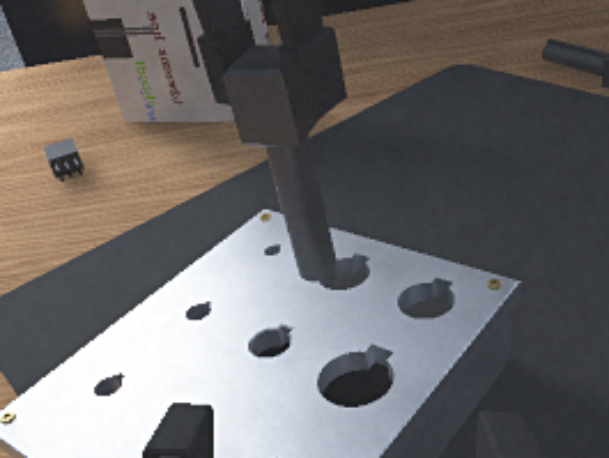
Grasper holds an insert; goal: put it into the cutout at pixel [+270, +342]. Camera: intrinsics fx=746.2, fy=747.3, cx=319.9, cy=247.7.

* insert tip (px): (318, 268)
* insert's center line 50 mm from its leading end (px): (276, 101)
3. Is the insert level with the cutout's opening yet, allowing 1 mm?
no
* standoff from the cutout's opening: 25.0 mm
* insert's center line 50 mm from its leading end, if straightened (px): (283, 96)
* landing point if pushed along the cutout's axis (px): (332, 337)
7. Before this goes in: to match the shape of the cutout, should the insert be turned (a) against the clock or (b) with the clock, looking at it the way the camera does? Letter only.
b
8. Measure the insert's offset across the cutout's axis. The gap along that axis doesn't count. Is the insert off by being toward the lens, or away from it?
Toward the lens, 4.5 mm.
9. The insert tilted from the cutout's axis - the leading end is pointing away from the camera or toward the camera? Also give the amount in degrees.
away, 2 deg
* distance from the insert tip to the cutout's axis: 18.4 mm
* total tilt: 3 deg
